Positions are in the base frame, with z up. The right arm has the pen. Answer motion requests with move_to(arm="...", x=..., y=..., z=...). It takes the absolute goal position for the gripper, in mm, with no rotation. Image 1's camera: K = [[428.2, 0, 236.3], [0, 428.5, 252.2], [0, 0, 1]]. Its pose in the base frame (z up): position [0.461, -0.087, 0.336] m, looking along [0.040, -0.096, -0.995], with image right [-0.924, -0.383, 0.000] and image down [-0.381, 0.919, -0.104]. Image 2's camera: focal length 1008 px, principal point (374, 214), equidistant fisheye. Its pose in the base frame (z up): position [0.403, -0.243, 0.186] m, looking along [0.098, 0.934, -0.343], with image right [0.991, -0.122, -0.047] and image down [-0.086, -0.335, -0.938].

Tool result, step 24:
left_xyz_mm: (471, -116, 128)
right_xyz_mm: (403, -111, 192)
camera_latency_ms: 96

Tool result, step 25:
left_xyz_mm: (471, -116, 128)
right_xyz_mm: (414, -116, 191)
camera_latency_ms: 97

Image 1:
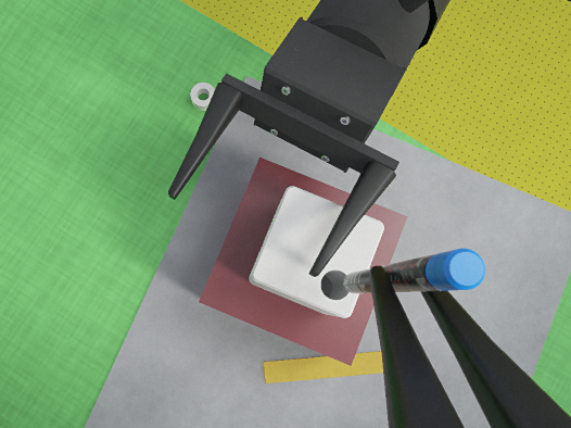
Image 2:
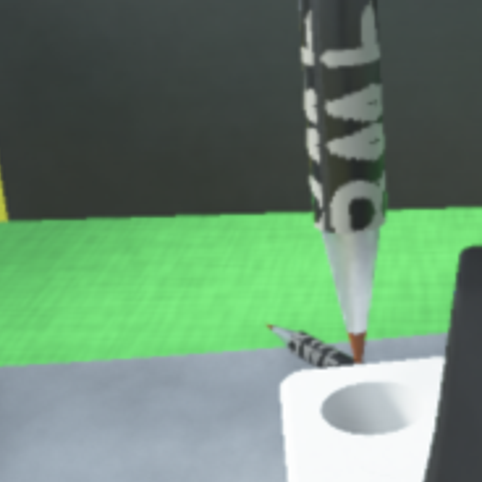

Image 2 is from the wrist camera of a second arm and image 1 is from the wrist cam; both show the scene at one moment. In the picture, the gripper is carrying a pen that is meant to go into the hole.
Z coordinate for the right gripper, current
191

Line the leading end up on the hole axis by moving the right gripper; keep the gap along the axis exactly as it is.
move_to(arm="right", x=416, y=-115, z=191)

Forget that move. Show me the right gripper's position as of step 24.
(403, -111, 192)

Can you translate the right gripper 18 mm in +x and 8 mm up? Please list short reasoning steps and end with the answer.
Now at (414, -116, 191)
Move by (18, 0, 8)
x: 414 + 18 = 432
y: -116 + 0 = -116
z: 191 + 8 = 199
Answer: move_to(arm="right", x=432, y=-116, z=199)
